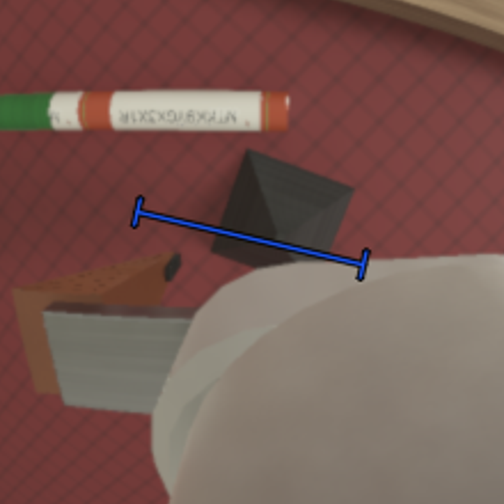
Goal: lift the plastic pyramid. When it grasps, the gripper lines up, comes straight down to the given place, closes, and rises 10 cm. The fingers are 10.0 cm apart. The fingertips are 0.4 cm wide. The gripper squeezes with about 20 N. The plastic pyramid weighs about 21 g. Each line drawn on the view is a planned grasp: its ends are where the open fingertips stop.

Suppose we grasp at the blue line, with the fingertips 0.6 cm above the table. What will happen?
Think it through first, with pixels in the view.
Open fingertips: [137, 212] and [363, 264]
Way in: clear.
The fingers overlap it by 1.4 cm from their tips.
They meet a corner or a slope.
That's too steep for friction to hold.
Answer: It slips out of the fingers as they lift.
